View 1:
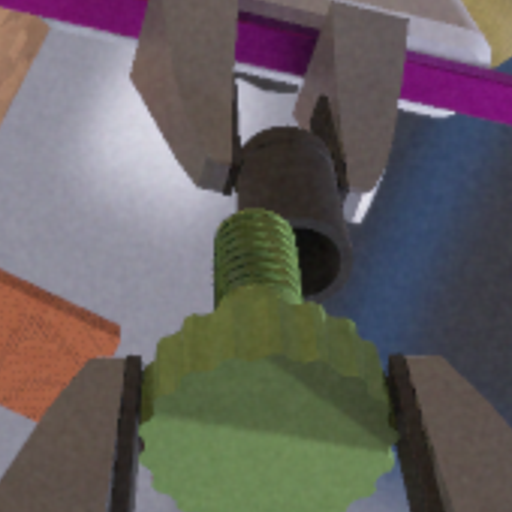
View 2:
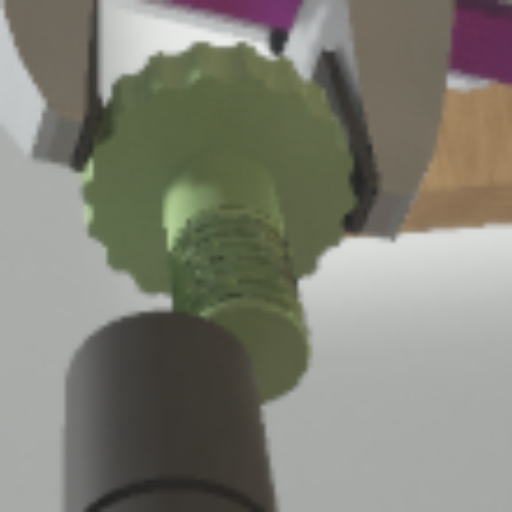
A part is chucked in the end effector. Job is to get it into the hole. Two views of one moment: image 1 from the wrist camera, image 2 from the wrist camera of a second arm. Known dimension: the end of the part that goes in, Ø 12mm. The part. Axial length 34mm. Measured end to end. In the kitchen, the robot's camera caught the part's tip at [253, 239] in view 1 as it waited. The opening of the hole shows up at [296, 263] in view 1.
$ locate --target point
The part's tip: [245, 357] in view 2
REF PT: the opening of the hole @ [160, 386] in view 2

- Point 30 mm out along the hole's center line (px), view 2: [148, 196]
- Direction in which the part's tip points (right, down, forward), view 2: [0.01, 0.41, -0.91]

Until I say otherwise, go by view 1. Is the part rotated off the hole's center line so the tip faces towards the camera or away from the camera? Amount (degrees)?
1° towards

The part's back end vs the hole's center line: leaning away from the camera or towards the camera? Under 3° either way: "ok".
ok
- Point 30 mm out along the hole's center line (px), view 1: [319, 441]
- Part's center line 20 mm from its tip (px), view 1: [261, 348]

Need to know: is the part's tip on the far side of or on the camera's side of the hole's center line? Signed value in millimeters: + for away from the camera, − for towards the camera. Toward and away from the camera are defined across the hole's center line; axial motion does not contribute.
-5

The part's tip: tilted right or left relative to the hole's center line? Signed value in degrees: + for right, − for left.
0
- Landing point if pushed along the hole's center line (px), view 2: [246, 359]
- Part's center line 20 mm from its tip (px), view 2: [224, 228]
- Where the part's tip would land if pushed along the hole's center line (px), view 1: [253, 237]
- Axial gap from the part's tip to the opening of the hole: 0 mm

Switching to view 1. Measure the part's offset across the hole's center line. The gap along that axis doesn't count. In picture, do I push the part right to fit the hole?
Yes

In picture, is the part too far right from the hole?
No

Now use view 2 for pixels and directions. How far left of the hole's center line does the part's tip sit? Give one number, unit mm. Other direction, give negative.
-8

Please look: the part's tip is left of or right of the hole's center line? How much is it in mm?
8 mm right
